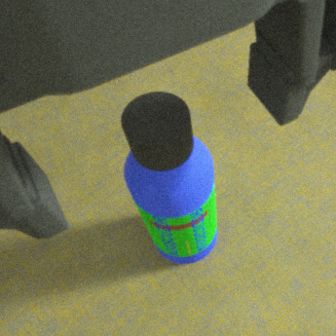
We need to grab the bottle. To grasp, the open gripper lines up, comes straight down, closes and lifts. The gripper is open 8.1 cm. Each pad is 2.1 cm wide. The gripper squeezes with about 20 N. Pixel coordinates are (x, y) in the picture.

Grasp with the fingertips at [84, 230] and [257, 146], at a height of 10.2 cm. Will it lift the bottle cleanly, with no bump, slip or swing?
No.
